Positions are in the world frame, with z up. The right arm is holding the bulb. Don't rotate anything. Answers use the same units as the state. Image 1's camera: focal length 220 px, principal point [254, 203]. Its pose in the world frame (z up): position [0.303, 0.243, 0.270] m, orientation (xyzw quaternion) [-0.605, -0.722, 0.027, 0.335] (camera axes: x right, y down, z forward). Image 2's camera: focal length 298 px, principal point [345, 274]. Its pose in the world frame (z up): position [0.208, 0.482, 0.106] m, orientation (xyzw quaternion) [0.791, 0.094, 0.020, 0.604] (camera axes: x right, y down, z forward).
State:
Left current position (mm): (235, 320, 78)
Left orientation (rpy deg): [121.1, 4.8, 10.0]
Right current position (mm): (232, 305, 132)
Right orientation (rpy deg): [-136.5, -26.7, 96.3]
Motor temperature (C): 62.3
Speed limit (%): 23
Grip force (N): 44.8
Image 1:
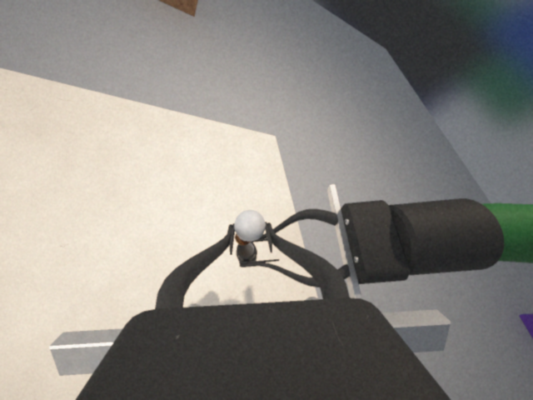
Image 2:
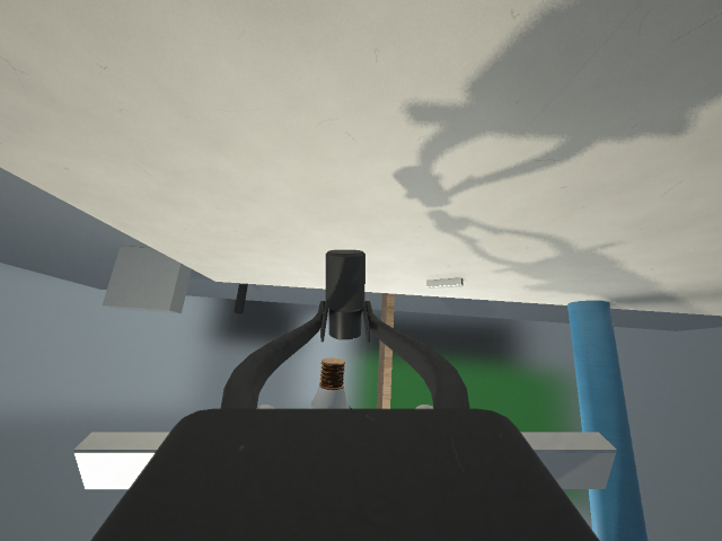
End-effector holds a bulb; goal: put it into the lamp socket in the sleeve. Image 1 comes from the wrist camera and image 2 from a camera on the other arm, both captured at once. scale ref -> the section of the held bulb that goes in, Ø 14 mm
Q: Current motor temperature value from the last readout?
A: 62.3 C
